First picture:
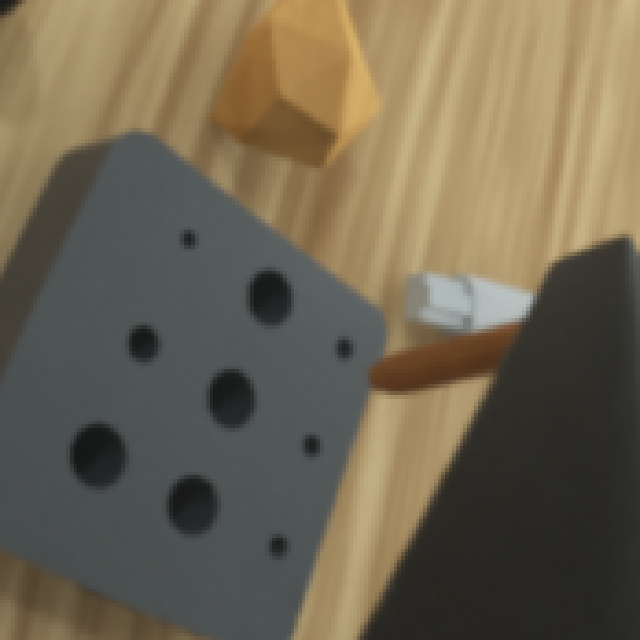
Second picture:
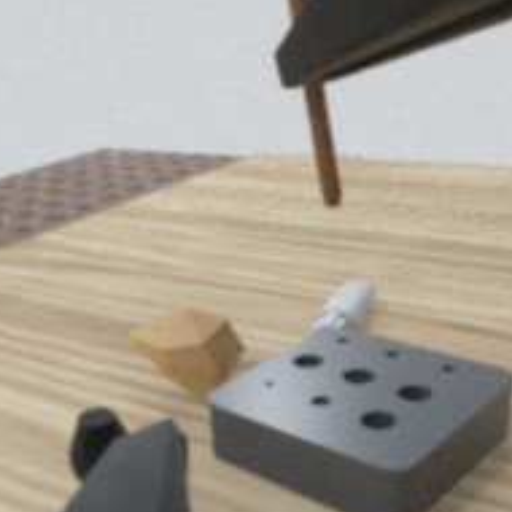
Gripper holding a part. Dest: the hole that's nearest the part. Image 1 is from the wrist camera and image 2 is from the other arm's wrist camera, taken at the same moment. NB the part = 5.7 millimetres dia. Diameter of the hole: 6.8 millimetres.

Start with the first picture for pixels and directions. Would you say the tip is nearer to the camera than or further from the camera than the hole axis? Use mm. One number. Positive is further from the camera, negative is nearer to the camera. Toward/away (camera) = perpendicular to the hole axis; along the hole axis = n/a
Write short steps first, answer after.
The first picture: tip at [378, 378], hole at [143, 344]
The second picture: tip at [333, 206], hole at [320, 401]
Let g be the gap along the axis, d the offset away from the first picture's camera, and s the offset downward in the first picture
s ≈ 5.4 mm
In the first picture it looks 30.4 mm out along the axis: 0.53 g + 0.85 d - 0.02 s = 30.4
In the second picture it looks 54.9 mm out along the axis: 0.88 g + 0.47 d - 0.08 s = 54.9
Solving: g = 65.5 mm, d = -5.0 mm
Answer: -5.0
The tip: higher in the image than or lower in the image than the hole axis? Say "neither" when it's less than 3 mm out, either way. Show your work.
Tip at [378, 378], hole at [143, 344]
Gap along the axis ≈ 65.6 mm
Pushed straight in, it lands at [121, 374]
Its miss has a component of 30.4 px toward the bottom of the picture
Scale that way ≈ 5.67 px/mm
Offset = 30.4 / 5.67 = 5.4 mm
Answer: lower
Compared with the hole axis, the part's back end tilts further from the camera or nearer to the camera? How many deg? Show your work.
Tip at [378, 378]
20 mm back along its center line: [497, 349]
If it were straight, that would be at [495, 377]
The difference has a component of 4.8 px further from the camera
At about 5.35 px/mm, that's 4.8 / 5.35 = 0.9 mm
Its back end leans asin(0.9 / 20) = 3° that way, so its tip points nearer to the camera
Answer: 3° further
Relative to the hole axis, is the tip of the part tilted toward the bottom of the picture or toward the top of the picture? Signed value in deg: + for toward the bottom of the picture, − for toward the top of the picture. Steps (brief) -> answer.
Tip at [378, 378]
20 mm back along its center line: [497, 349]
If it were straight, that would be at [495, 377]
The difference has a component of 28.1 px toward the top of the picture
At about 8.28 px/mm, that's 28.1 / 8.28 = 3.4 mm
Its back end leans asin(3.4 / 20) = 10° that way, so its tip points toward the bottom of the picture
Answer: 10
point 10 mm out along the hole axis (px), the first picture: [174, 344]
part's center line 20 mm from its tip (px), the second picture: [321, 133]
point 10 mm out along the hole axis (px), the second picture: [320, 374]
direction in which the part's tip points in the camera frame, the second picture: [0.23, 0.89, 0.38]
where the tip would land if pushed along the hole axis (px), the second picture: [334, 409]
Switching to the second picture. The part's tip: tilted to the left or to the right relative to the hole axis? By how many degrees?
9° right
